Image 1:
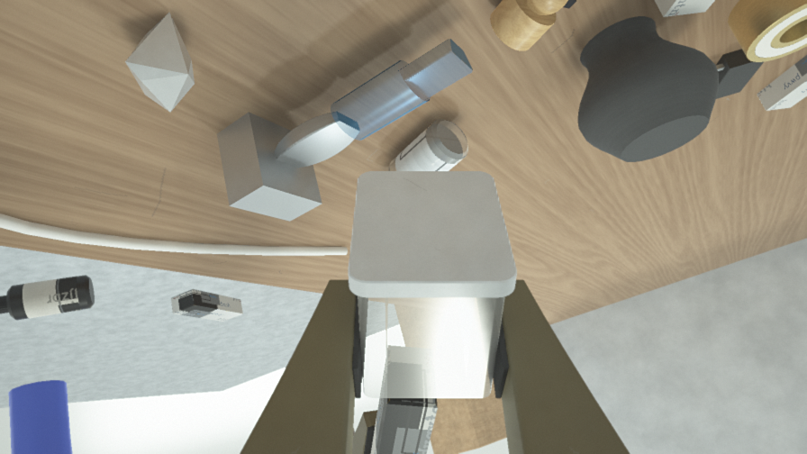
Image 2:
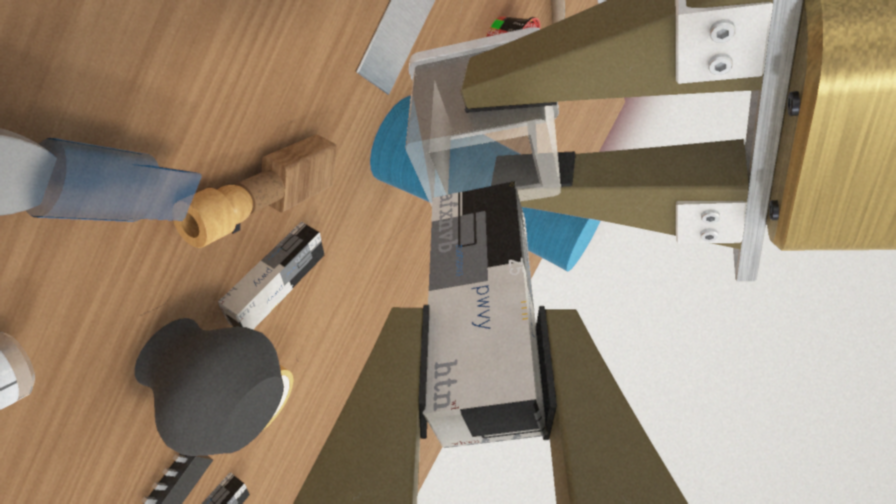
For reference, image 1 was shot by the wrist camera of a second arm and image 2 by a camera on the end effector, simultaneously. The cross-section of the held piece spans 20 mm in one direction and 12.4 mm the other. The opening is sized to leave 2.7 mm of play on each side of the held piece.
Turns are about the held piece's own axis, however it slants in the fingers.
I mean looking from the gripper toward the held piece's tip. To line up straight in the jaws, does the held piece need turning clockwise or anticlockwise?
clockwise

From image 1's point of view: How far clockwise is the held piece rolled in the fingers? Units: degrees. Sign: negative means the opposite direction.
15

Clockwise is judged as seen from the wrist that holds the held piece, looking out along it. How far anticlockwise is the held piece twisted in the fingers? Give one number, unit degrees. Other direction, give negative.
15
